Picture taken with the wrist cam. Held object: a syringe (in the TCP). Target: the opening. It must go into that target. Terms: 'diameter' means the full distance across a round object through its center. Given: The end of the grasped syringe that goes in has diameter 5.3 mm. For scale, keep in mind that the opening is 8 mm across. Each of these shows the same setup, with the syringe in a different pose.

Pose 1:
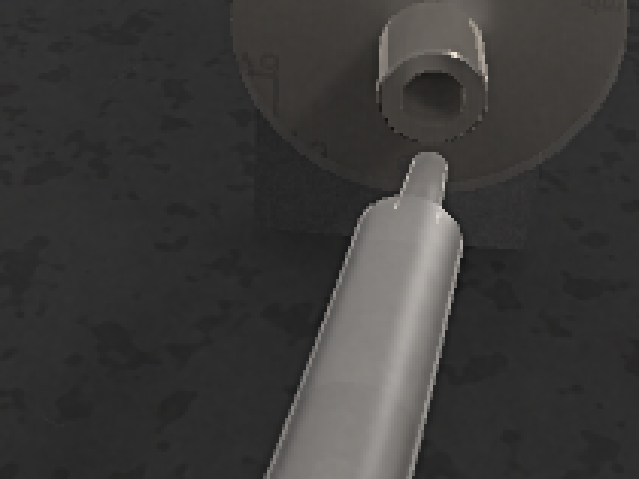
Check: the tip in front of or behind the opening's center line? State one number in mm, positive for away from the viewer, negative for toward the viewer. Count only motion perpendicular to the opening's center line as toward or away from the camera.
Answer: 4.0
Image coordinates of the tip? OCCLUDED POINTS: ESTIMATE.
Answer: (429, 166)

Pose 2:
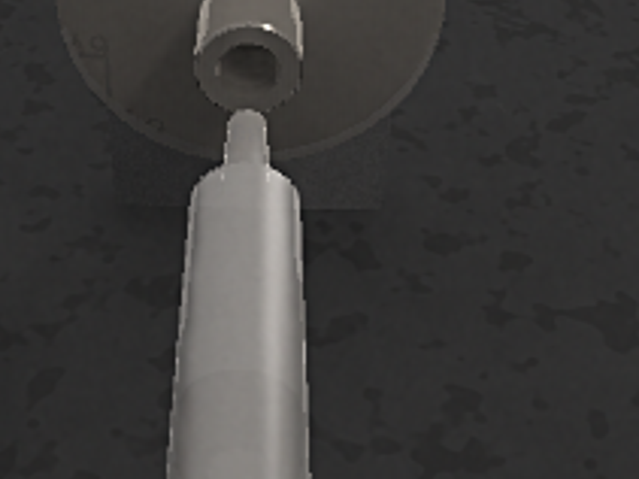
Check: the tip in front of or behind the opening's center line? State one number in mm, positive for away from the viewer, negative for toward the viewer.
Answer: 0.0
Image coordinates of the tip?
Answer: (247, 124)

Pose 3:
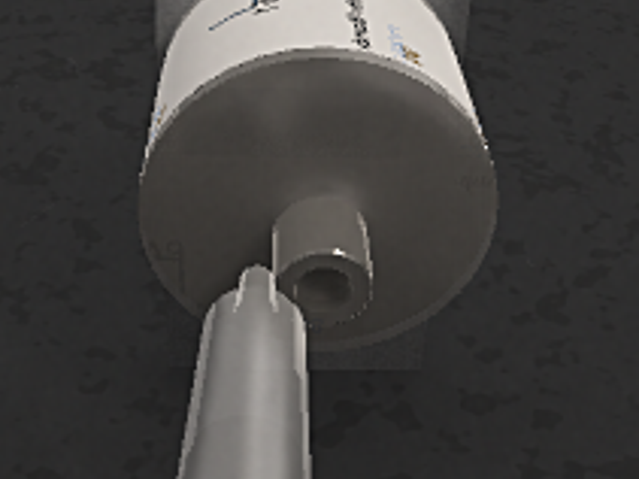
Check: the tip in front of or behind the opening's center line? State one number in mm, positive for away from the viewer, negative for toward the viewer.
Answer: -8.6
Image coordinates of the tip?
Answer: (257, 281)

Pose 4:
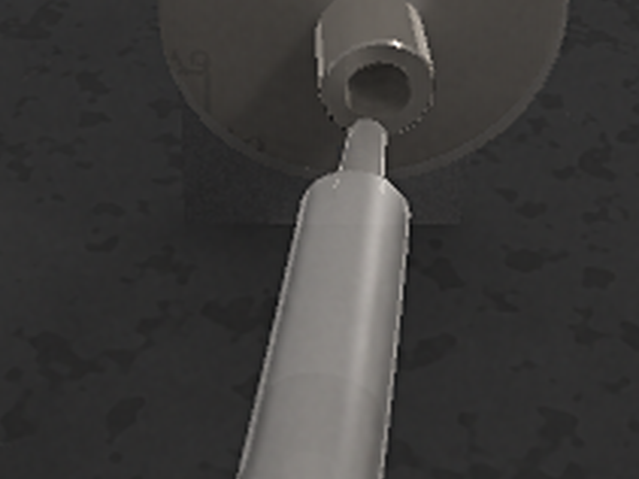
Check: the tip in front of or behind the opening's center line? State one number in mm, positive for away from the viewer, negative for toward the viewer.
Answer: 2.8
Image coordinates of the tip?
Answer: (367, 134)

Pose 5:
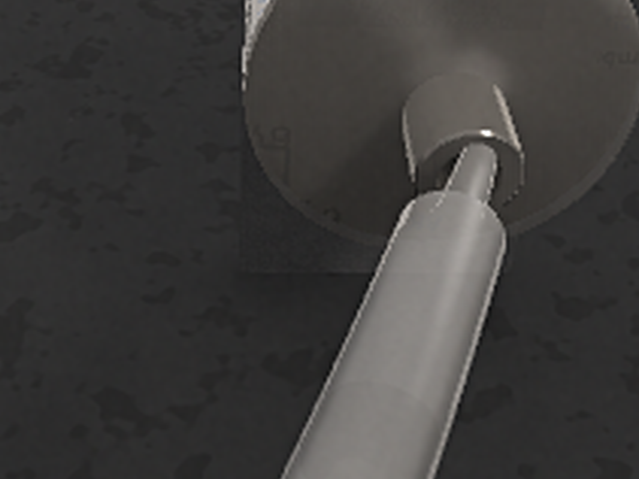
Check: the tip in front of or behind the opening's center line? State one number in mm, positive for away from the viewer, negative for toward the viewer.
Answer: -4.2
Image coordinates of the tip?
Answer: (479, 159)

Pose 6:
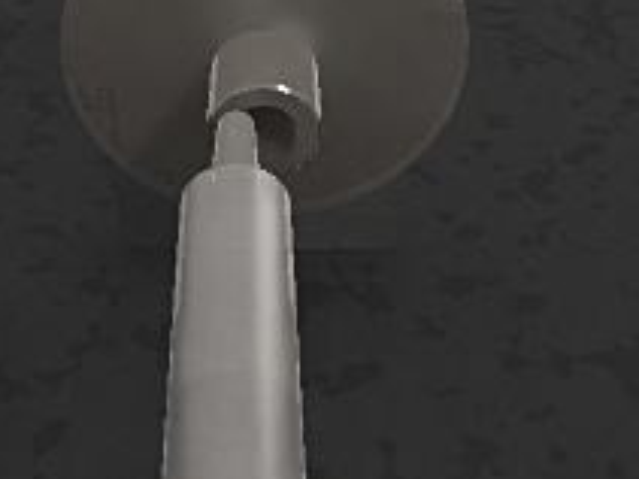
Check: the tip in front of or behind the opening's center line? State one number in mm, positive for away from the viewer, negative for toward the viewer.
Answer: -2.4
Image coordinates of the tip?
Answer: (236, 126)
